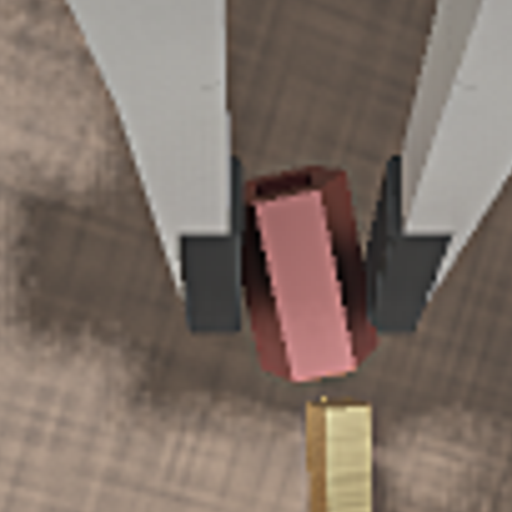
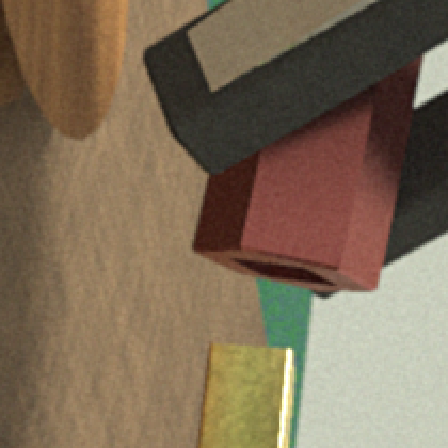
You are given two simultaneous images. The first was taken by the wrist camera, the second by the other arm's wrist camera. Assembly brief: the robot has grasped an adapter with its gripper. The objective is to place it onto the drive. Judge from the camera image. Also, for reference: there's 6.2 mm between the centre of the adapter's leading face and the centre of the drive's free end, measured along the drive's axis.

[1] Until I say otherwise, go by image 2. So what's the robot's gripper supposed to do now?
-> Swing the adapter's back end 6° left and 15° to the far side, pivoting on its leading end. Turn it 22° counterclockwise, as seen from its back end. Move the adapter 2 mm left and 3 mm to the far side. Then guide it straight on.
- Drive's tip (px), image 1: (337, 403)
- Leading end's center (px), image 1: (320, 358)
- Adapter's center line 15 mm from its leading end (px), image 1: (295, 242)
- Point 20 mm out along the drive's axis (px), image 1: (333, 243)
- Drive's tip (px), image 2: (252, 360)
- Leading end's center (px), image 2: (283, 272)
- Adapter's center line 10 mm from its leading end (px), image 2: (310, 148)
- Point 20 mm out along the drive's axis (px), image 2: (275, 135)
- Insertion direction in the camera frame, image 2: [-0.10, 0.90, -0.42]
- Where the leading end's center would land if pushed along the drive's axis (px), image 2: (276, 348)
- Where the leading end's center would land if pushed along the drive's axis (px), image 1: (321, 408)
